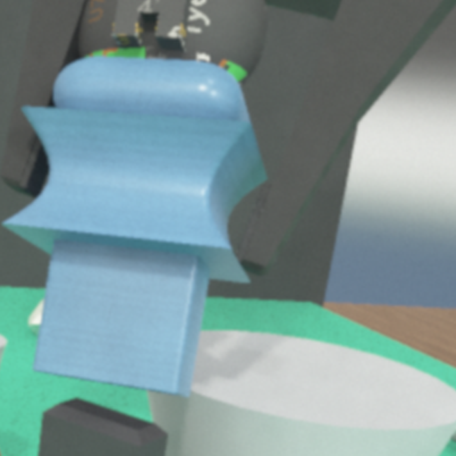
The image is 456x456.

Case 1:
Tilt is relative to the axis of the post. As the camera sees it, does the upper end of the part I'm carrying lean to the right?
Yes

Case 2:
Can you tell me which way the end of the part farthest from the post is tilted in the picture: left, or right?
Right

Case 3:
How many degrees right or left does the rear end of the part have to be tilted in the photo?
2° left.

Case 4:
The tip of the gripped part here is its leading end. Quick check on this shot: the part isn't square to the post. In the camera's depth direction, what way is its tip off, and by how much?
Toward the camera, 18°

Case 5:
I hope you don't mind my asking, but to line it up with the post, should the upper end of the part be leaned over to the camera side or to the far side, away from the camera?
Camera side

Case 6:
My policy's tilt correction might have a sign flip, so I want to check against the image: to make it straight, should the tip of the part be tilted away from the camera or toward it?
The tip should be tilted away from the camera.
